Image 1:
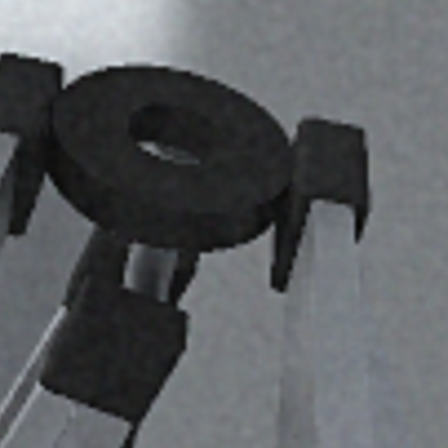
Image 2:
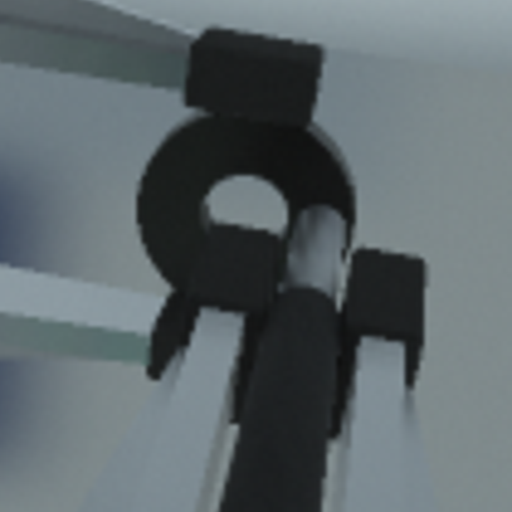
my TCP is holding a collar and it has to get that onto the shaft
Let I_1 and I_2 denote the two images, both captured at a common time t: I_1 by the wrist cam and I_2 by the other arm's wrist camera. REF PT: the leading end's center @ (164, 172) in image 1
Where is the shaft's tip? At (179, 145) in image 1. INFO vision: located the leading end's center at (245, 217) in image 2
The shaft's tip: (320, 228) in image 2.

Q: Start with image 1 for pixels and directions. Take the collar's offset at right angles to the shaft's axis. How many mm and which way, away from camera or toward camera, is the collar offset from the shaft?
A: 9.7 mm toward the camera.
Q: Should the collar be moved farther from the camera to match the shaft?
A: Yes
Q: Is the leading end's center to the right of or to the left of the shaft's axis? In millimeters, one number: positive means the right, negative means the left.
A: -0.9
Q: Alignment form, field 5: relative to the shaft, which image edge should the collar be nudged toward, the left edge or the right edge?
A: Right edge
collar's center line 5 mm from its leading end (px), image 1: (174, 138)
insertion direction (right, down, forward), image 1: [-0.20, 0.83, 0.52]
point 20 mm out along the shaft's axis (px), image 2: (327, 184)
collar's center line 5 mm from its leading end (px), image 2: (249, 204)
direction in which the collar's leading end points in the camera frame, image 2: [-0.06, 0.35, -0.93]
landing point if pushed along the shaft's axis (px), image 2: (242, 223)
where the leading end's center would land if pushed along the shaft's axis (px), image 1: (161, 188)
